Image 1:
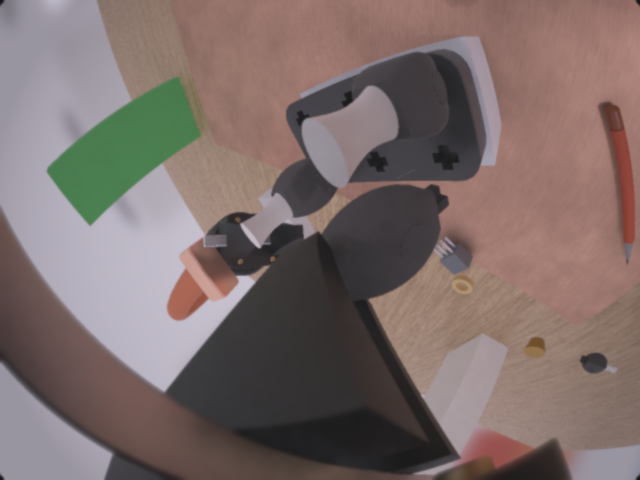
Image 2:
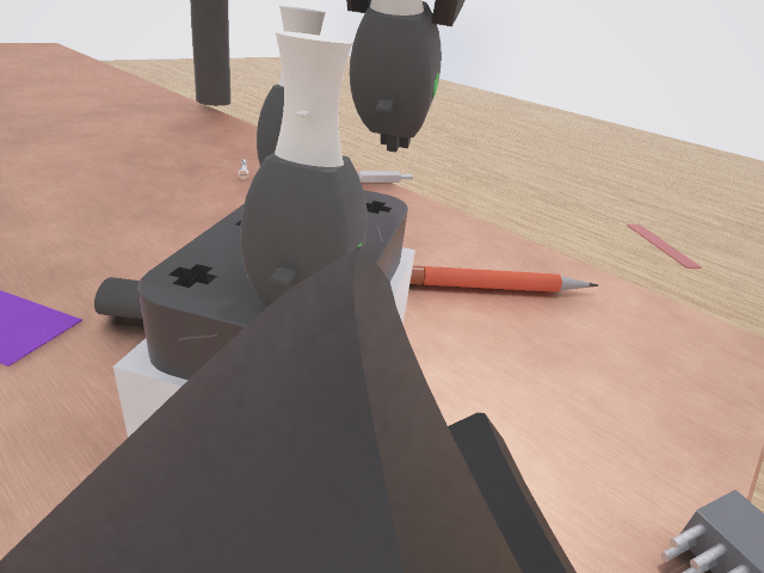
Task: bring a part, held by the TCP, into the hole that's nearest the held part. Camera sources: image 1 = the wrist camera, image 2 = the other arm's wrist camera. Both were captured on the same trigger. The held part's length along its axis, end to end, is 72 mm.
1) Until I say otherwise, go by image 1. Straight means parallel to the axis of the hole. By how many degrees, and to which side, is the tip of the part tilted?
18° to the right
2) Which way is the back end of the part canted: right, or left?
It's canted left.
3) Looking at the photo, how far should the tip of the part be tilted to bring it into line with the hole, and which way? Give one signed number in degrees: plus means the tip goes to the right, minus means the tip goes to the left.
-18°
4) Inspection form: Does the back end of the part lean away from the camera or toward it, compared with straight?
The back end leans 11° away from the camera.
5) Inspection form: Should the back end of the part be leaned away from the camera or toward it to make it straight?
The back end should be leaned 11° toward the camera.
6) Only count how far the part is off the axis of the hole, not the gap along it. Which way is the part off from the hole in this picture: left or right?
right
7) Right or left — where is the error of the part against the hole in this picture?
Right
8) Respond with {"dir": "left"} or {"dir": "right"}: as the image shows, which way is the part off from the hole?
{"dir": "right"}
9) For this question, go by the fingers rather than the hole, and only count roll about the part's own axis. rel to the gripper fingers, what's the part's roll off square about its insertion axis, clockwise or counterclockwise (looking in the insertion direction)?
clockwise
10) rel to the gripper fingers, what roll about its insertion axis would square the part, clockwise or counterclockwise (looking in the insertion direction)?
counterclockwise
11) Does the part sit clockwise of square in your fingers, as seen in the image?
Yes
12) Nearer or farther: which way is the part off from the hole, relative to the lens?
Farther
